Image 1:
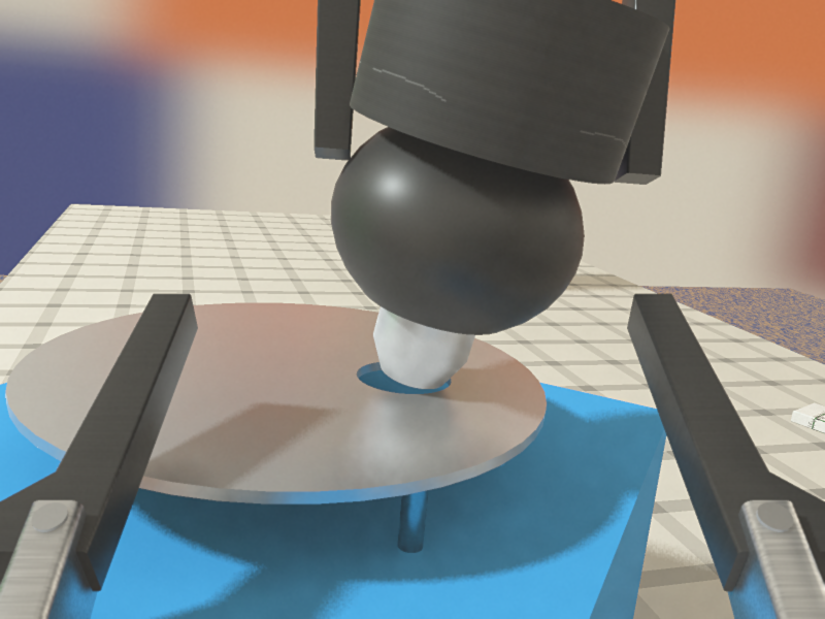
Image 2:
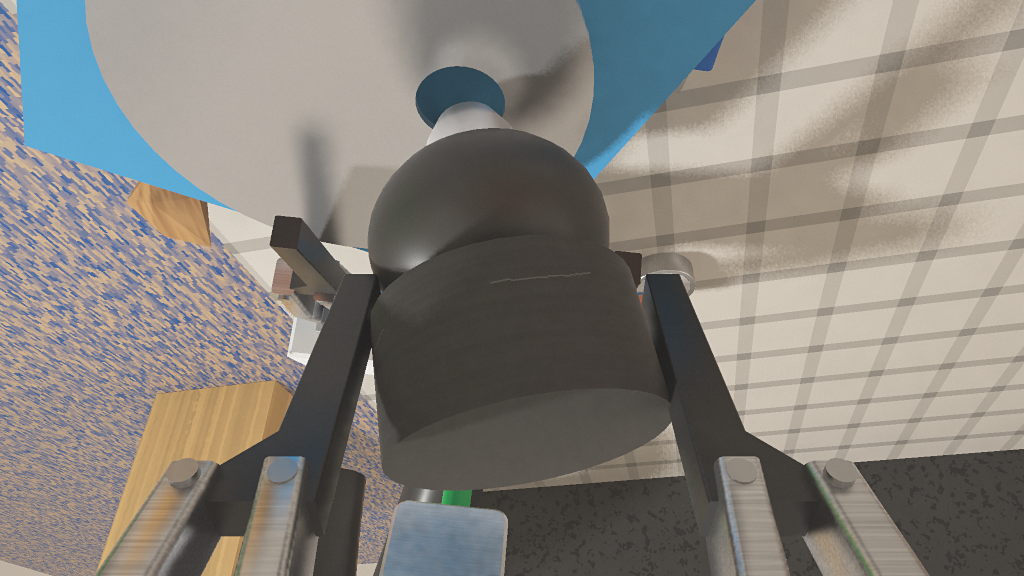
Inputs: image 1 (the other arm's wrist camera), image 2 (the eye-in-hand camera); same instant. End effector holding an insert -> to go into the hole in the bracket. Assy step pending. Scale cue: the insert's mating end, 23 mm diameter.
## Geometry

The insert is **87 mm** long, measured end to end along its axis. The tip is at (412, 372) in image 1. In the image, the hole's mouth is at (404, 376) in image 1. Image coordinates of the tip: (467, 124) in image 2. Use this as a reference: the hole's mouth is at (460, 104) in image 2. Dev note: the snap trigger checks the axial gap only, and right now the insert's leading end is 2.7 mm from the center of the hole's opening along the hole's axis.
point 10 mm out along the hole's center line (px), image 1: (407, 337)
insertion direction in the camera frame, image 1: [-0.08, 0.96, 0.25]
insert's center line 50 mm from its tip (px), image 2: (499, 287)
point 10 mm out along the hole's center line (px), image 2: (458, 130)
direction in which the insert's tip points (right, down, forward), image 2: [-0.18, -0.85, 0.49]
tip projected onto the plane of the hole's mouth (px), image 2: (467, 117)
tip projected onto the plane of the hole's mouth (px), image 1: (411, 383)
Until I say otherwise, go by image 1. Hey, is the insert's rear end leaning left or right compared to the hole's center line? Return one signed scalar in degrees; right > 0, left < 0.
11
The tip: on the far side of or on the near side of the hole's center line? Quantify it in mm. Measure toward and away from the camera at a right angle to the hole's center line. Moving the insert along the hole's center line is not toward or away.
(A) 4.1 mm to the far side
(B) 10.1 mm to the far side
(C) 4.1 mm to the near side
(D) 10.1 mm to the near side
C
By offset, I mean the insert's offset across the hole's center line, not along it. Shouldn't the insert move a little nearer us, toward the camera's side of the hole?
No
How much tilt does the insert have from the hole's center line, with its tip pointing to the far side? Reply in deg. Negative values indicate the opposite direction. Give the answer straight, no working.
5
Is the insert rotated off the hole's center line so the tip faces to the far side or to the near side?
far side
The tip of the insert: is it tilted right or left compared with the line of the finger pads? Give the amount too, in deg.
left, 10°
